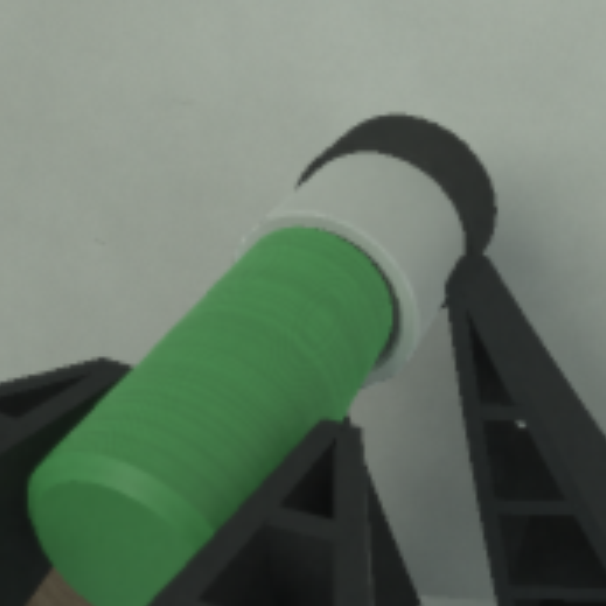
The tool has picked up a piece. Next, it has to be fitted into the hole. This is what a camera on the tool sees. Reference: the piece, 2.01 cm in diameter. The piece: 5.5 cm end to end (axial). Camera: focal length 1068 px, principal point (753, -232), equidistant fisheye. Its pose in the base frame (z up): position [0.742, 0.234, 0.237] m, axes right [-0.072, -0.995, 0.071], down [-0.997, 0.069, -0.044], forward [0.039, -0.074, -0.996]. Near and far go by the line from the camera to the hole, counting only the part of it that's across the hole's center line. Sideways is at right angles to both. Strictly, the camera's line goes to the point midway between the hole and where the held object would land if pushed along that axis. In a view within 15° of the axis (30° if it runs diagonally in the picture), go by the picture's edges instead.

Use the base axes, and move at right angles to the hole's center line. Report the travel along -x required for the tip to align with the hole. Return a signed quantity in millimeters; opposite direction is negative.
+2
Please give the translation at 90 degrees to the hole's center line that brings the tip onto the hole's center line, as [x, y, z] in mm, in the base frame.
[-1.8, 0.2, 0.0]
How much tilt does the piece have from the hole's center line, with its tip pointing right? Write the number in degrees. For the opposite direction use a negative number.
-2
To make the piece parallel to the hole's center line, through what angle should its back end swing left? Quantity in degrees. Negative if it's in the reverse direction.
+2
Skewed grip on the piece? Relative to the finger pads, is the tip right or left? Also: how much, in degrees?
Left, 3 degrees
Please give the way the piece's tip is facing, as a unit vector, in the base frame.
[0.02, -0.02, -1.00]
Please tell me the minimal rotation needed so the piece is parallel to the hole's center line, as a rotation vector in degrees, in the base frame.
[-3, 0, 0]
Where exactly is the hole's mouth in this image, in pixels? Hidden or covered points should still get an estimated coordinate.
(321, 304)
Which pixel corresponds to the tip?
(319, 294)
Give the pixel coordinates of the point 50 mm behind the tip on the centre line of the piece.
(145, 529)
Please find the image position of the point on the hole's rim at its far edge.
(282, 350)
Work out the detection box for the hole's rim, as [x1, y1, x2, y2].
[248, 231, 398, 373]
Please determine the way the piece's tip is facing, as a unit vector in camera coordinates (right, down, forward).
[-0.05, 0.02, 1.00]
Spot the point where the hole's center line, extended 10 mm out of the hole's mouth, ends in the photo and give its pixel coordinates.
(291, 340)
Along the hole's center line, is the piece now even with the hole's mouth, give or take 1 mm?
Yes
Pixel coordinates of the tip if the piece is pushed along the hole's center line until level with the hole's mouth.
(320, 292)
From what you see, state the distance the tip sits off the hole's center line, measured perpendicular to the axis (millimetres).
2 mm
